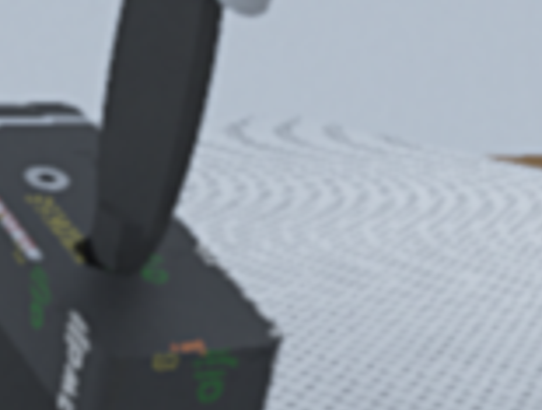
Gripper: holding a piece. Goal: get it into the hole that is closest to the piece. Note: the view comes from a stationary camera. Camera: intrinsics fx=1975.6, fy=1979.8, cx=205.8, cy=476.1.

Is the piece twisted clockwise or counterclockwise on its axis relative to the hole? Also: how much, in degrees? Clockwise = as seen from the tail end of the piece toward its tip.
17° counterclockwise
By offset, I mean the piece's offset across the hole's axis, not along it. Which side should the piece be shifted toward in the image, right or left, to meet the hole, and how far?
Left, 2.8 mm
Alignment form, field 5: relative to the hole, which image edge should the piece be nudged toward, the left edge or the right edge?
Left edge
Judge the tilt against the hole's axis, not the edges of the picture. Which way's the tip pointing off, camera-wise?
Toward the camera.
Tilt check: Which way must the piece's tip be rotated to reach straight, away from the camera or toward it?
The tip must be rotated 3° away from the camera.
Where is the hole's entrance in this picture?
(110, 253)
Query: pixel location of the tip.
(122, 262)
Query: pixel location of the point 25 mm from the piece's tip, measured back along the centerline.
(143, 153)
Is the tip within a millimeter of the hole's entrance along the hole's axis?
yes
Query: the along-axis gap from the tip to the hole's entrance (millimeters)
0.8
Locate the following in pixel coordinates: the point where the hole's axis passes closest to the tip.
(111, 250)
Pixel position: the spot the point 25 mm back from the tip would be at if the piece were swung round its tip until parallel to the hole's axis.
(143, 155)
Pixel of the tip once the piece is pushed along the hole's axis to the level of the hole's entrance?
(121, 266)
